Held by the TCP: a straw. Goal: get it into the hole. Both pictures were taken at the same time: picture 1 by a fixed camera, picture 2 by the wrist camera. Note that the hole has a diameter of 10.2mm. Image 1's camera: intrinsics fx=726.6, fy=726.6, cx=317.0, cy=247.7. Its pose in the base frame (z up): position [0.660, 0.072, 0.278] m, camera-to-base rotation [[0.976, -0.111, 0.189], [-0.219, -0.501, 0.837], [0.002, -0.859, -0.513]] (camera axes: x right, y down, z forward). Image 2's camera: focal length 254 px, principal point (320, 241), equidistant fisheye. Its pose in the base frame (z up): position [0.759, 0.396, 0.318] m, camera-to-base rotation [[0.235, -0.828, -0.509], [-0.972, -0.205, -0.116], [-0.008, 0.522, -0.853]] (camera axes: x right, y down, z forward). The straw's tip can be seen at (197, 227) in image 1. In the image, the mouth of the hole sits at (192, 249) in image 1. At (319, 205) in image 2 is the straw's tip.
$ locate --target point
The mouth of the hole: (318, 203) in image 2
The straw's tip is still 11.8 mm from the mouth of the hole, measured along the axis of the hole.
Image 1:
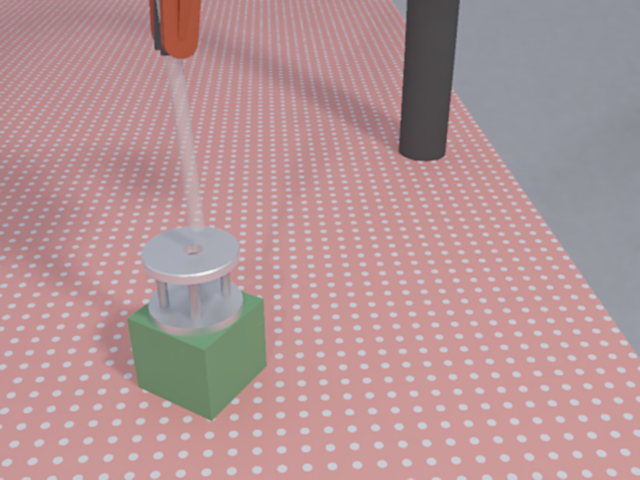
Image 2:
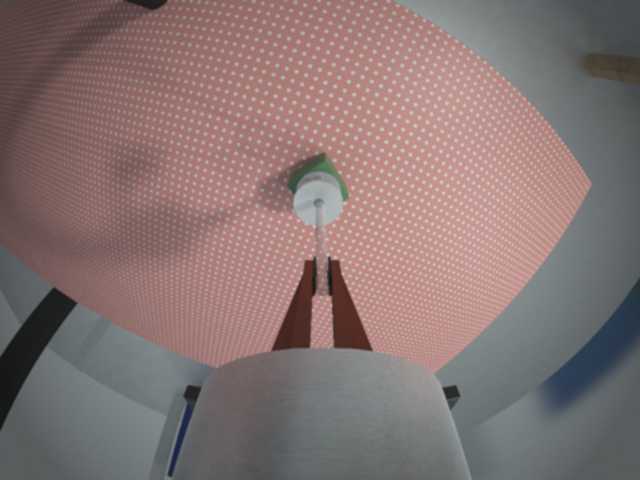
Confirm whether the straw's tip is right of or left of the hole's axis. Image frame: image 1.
Right

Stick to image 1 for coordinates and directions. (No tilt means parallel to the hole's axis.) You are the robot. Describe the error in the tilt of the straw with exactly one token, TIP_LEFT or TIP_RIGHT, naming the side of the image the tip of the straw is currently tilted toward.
TIP_RIGHT

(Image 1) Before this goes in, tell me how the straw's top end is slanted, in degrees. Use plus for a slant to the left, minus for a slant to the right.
+2°

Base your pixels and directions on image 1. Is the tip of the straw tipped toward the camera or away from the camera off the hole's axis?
Away

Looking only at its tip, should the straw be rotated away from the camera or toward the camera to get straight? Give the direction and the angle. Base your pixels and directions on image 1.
Toward the camera, 2°

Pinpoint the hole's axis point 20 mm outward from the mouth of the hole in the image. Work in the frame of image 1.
(189, 212)

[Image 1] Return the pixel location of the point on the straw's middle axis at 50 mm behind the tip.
(183, 129)

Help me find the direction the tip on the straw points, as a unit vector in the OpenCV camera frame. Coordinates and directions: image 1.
[0.03, 0.84, 0.55]

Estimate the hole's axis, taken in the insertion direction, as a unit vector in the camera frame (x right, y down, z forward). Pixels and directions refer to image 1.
[0.00, 0.86, 0.51]

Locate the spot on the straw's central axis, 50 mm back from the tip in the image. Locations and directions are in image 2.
(320, 236)

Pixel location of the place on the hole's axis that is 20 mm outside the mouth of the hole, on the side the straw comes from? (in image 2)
(318, 212)

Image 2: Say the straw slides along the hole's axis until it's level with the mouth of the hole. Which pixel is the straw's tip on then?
(319, 200)

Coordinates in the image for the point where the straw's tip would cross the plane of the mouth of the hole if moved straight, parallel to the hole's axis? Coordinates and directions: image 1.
(199, 249)
